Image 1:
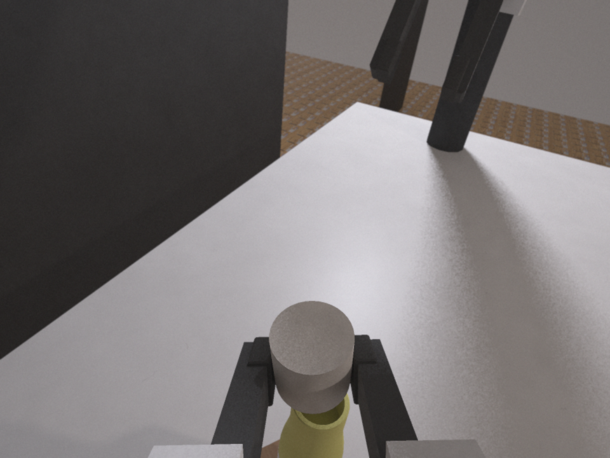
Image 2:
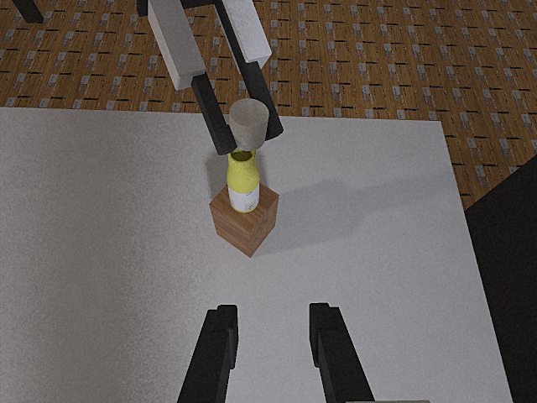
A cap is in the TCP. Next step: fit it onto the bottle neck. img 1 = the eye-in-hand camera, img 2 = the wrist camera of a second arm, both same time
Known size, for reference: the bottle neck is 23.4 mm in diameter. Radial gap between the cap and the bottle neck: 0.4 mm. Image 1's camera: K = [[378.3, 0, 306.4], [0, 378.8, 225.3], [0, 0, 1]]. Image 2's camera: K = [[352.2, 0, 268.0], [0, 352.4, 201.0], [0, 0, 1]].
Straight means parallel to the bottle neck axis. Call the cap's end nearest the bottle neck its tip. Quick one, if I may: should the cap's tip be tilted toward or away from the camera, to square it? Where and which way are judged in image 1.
Toward
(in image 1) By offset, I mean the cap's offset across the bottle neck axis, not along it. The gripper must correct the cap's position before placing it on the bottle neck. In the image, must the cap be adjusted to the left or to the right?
To the right
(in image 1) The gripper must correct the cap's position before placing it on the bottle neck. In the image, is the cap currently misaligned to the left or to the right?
To the left
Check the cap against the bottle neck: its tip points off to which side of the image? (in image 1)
Right
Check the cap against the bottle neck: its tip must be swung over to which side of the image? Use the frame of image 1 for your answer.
Left
